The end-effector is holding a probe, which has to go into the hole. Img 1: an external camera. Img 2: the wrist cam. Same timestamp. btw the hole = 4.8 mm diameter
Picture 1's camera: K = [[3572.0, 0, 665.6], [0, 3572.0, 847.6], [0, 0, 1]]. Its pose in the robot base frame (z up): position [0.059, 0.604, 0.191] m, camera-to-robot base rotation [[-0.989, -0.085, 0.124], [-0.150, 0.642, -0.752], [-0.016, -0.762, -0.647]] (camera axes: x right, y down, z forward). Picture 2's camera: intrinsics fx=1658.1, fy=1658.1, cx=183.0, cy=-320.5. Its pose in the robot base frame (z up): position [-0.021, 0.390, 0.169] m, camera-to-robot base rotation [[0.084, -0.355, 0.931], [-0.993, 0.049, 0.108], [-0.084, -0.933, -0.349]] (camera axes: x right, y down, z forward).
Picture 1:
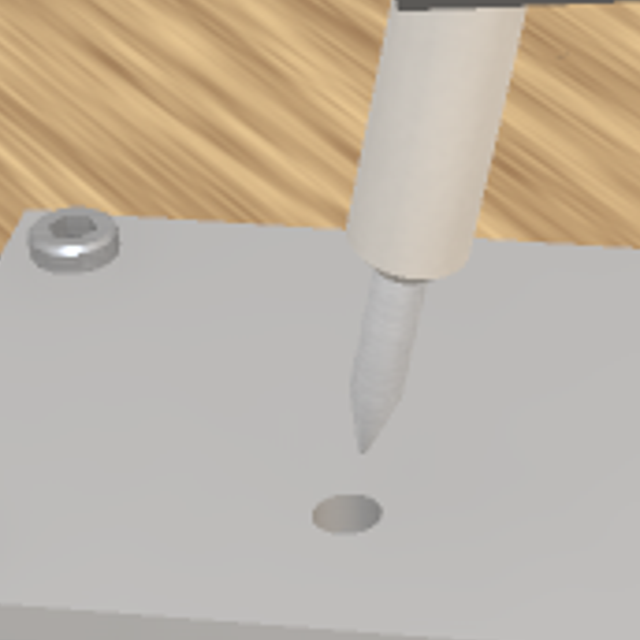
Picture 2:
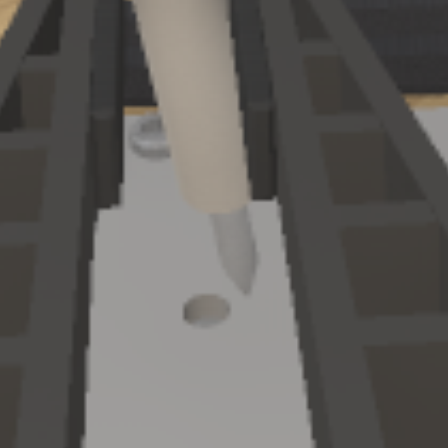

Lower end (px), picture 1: (362,451)
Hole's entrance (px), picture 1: (347,514)
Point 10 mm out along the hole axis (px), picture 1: (336,390)
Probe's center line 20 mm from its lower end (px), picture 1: (412,218)
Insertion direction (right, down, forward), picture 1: [0.02, 0.76, 0.65]
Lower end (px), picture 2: (247,294)
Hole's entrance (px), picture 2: (206,310)
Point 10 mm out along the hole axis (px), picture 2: (198,229)
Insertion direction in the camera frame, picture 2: [0.08, 0.93, 0.35]
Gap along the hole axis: 2.2 mm
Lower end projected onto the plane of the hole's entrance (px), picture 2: (248,312)
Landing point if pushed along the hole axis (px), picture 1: (364,478)
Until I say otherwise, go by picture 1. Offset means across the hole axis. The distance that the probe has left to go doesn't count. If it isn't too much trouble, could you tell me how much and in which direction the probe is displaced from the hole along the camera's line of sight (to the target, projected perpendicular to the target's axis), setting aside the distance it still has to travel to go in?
4.1 mm away from the camera
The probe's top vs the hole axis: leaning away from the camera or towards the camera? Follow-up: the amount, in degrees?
7° towards
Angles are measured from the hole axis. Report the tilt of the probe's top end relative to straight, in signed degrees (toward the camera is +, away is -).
+7°
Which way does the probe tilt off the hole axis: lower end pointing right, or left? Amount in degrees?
13° left
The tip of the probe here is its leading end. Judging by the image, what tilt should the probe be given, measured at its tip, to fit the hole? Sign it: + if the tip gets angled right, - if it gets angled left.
13°
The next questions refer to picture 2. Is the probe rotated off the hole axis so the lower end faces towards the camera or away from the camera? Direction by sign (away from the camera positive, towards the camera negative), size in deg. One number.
14
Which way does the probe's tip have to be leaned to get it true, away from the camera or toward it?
Toward
